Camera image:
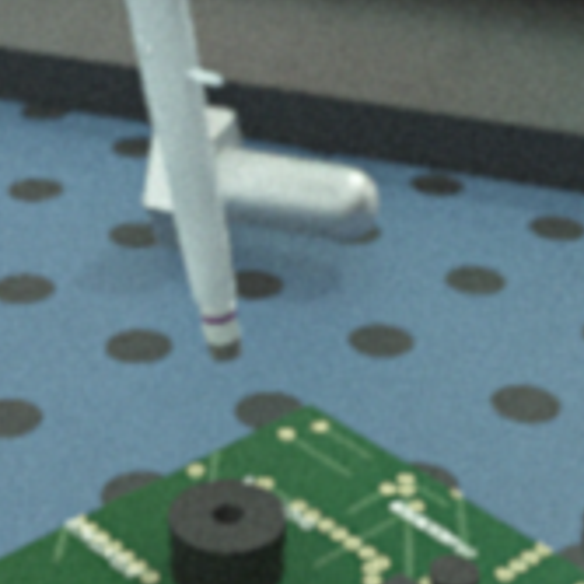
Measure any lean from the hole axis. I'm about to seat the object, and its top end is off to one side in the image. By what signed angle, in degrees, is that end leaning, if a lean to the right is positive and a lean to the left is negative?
-9.6°
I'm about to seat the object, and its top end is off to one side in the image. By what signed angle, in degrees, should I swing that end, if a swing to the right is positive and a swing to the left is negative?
9.6°
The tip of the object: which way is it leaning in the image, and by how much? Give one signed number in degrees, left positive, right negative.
-9.6°
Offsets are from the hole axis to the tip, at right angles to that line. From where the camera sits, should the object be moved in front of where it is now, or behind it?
in front
